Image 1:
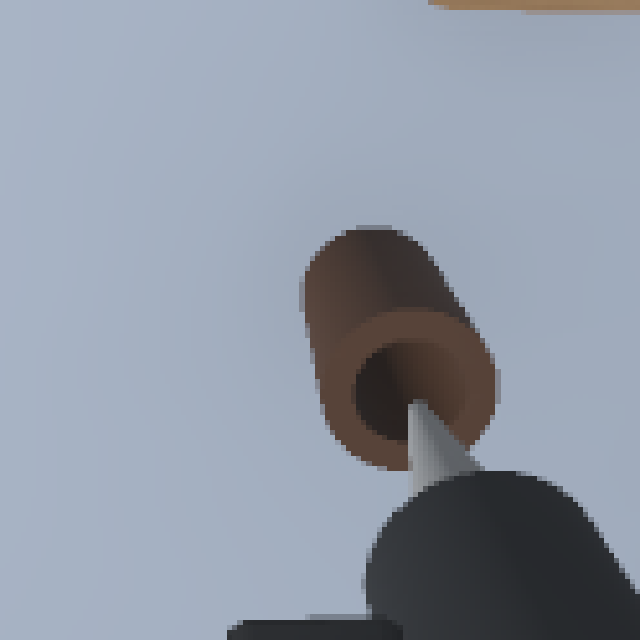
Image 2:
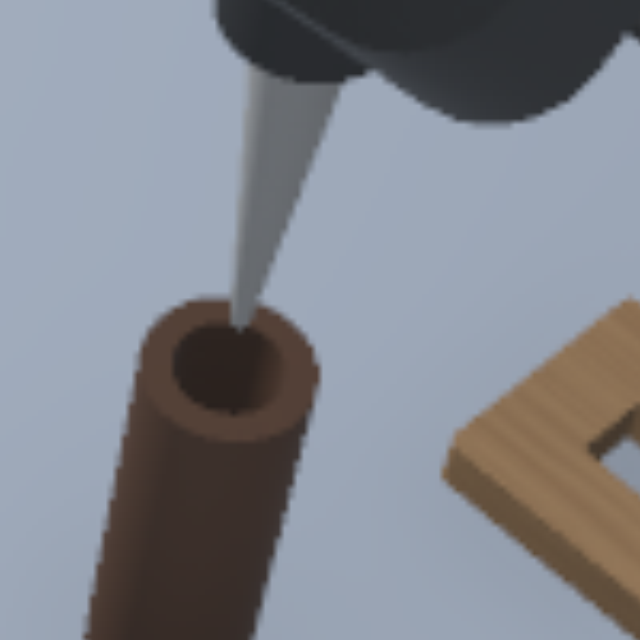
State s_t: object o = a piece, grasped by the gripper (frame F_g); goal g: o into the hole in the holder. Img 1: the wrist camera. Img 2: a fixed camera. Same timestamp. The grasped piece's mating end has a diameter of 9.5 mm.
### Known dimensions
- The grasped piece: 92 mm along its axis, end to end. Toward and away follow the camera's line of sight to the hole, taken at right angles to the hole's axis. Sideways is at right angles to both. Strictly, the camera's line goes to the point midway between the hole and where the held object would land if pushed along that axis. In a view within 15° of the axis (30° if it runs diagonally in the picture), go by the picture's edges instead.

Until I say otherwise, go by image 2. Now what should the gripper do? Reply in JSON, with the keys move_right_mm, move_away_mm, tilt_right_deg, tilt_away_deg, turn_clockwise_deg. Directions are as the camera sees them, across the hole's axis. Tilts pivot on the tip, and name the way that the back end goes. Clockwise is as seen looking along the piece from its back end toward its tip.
{"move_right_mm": 0.0, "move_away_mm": -0.1, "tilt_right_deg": 0, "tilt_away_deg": 0, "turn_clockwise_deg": 0}
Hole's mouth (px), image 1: (410,391)
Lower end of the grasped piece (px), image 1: (418,410)
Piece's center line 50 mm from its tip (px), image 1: (497,606)
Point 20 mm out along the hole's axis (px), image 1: (433,449)
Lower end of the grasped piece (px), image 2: (239,320)
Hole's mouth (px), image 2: (228,368)
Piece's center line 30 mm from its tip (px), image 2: (285,116)
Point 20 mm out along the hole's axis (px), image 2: (258,238)
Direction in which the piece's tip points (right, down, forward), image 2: [0.02, 0.59, 0.81]
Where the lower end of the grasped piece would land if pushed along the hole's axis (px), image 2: (229,367)
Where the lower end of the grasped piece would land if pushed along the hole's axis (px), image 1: (410,390)
